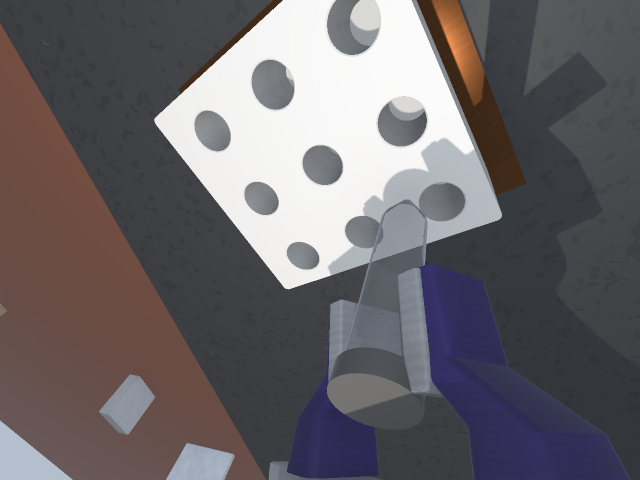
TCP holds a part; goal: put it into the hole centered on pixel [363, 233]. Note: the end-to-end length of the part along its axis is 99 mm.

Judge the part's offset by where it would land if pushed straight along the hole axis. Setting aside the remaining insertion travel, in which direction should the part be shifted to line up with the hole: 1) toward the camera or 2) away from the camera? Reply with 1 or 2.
2
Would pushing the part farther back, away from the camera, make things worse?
No
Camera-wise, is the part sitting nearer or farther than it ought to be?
nearer
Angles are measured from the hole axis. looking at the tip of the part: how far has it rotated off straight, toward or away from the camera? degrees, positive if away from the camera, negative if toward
-2°
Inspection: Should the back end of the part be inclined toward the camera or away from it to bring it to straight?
The back end should be inclined 2° toward the camera.
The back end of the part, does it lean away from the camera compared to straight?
Yes
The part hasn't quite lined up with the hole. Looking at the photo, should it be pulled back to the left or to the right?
It should be pulled back to the left.
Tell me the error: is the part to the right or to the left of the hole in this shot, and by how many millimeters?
To the right, 17 millimeters
